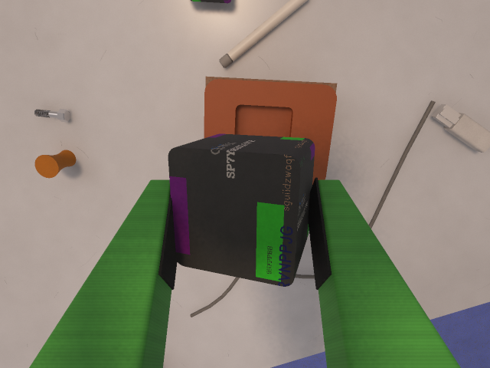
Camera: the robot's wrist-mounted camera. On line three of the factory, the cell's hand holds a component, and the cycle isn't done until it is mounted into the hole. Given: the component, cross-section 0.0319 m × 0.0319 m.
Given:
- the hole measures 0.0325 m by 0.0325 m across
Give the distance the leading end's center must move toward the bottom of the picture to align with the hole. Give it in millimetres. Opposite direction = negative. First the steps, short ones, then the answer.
Leading end at (260, 186), hole at (262, 134)
Gap along the axis ≈ 86.2 mm
Pushed straight in, it lands at (260, 138)
Its miss has a component of 3.4 px toward the bottom of the picture
Scale that way ≈ 1.72 px/mm
Offset = 3.4 / 1.72 = 2.0 mm
Final answer: -2.0

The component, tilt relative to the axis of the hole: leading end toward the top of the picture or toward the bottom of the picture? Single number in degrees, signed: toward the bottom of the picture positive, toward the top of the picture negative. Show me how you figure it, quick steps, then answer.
Leading end at (260, 186)
20 mm back along its center line: (238, 208)
If it were straight, that would be at (260, 212)
The difference has a component of 2.3 px toward the top of the picture
At about 3.63 px/mm, that's 2.3 / 3.63 = 0.6 mm
Its rear end leans asin(0.6 / 20) = 2° that way, so its leading end points toward the bottom of the picture
Final answer: 2

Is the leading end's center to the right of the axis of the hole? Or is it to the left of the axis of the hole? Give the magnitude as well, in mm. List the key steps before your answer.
Leading end at (260, 186), hole at (262, 134)
Gap along the axis ≈ 86.2 mm
Pushed straight in, it lands at (260, 138)
Its miss has a component of 1.6 px left
Scale that way ≈ 1.73 px/mm
Offset = 1.6 / 1.73 = 0.9 mm
Final answer: left, 0.9 mm

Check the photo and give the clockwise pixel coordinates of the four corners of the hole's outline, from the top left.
(235, 104), (293, 107), (288, 163), (233, 160)

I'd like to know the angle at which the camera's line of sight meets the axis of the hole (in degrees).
9 deg

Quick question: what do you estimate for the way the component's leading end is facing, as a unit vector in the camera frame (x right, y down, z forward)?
[0.32, -0.27, 0.91]

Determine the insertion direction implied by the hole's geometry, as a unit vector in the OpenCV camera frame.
[0.05, -0.32, 0.95]

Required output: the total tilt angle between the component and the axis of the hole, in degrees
16 deg
